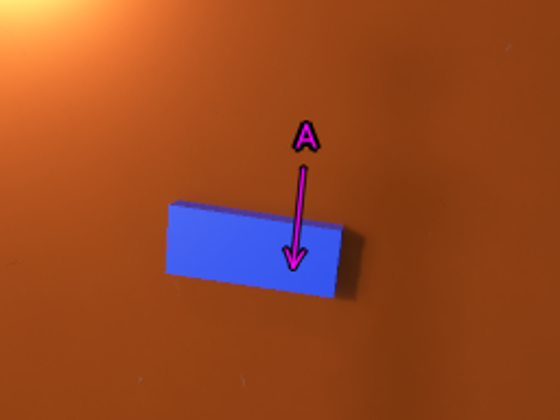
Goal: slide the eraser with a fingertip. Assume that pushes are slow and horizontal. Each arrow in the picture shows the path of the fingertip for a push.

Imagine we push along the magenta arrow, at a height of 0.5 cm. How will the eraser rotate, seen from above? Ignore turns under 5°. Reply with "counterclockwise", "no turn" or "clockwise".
clockwise
